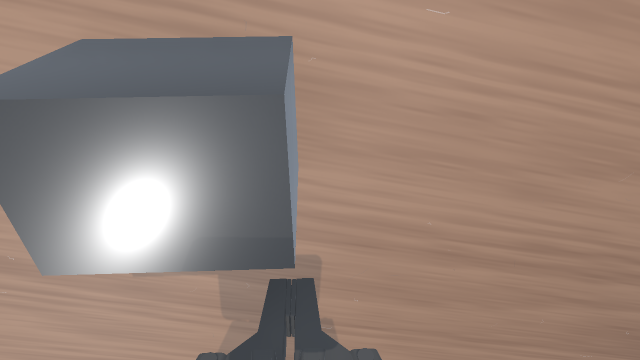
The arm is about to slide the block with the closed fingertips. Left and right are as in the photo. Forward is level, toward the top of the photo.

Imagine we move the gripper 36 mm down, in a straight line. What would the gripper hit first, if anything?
Nothing

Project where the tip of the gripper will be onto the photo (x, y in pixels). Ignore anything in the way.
(294, 225)
